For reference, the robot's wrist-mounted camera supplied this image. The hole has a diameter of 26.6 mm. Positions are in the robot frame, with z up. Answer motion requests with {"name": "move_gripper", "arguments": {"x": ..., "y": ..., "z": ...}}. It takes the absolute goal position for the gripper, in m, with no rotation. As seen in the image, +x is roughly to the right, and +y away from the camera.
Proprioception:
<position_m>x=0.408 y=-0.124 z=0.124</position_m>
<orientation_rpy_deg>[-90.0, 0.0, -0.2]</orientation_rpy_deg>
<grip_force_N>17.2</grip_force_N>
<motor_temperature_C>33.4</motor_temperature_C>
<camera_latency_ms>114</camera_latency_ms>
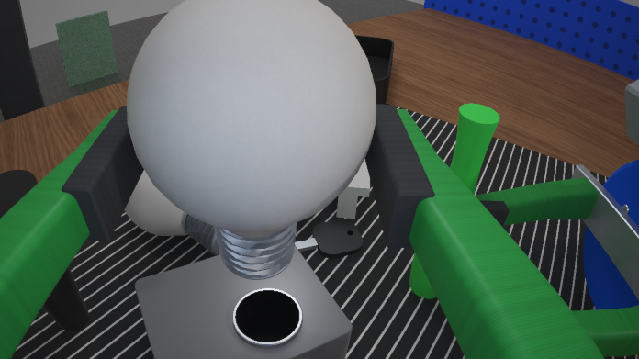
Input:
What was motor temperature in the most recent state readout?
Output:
33.4 C
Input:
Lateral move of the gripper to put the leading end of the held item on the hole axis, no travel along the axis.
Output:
{"name": "move_gripper", "arguments": {"x": 0.410, "y": -0.124, "z": 0.124}}
